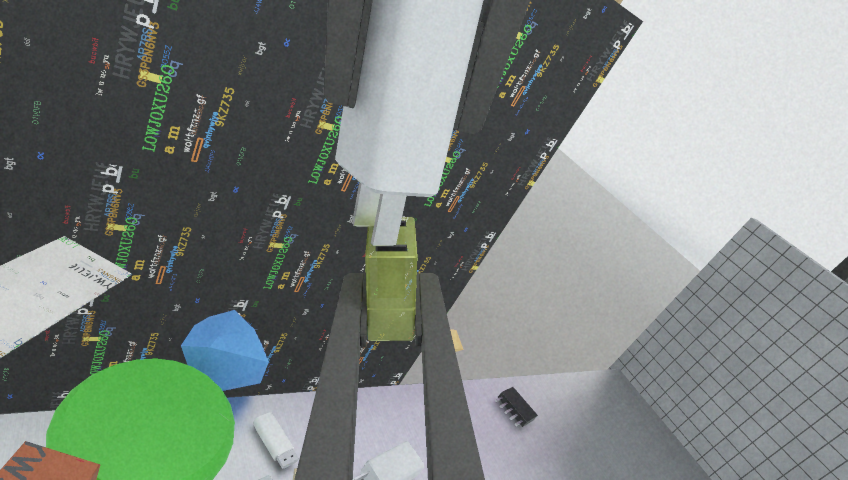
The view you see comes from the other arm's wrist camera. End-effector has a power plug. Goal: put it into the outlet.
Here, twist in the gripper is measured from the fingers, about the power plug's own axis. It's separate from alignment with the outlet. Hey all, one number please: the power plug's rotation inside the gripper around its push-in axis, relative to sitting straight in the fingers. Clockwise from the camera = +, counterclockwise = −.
-25°
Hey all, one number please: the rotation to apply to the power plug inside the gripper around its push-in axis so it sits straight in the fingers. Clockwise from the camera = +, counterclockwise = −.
25°
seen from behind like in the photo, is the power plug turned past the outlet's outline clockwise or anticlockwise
anticlockwise
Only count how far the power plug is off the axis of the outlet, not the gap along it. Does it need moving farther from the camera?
Yes.
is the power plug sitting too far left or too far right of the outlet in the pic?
too far left
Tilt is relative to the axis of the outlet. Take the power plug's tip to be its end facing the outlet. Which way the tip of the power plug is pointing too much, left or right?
It points too much to the left.
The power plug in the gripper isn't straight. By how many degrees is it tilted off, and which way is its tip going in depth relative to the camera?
10°, tip toward the camera
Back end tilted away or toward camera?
away
